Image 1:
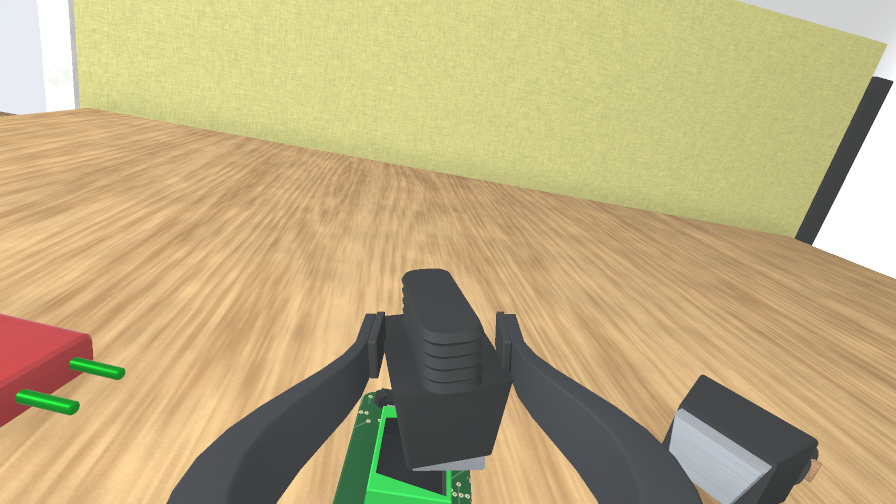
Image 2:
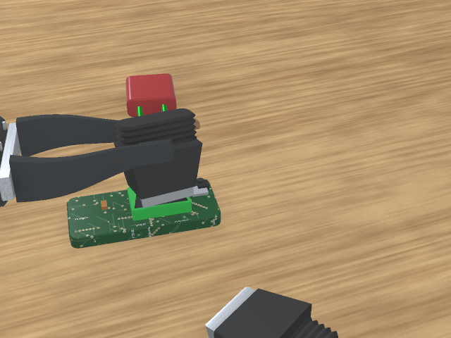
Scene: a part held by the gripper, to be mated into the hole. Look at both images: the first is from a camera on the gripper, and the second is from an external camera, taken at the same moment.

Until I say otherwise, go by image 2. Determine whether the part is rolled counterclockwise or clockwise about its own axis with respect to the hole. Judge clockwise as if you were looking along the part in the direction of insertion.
counterclockwise

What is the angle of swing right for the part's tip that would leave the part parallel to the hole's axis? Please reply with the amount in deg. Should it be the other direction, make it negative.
-1

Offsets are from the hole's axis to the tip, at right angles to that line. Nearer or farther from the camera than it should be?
nearer

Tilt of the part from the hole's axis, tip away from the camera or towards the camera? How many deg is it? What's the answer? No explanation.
towards, 11°

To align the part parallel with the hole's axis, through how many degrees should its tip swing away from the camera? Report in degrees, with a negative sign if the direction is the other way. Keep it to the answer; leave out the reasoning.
+11

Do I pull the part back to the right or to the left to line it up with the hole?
left

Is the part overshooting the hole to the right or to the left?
right
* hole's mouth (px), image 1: (413, 448)
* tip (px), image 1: (438, 438)
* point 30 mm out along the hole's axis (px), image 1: (431, 369)
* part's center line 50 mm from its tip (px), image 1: (437, 296)
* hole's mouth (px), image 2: (158, 194)
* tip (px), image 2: (162, 195)
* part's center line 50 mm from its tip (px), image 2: (155, 117)
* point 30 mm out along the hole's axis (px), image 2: (155, 153)
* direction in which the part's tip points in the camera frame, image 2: [0.04, 0.92, 0.40]
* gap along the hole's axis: 4.0 mm
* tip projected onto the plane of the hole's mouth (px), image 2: (162, 200)
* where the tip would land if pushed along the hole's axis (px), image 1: (435, 448)
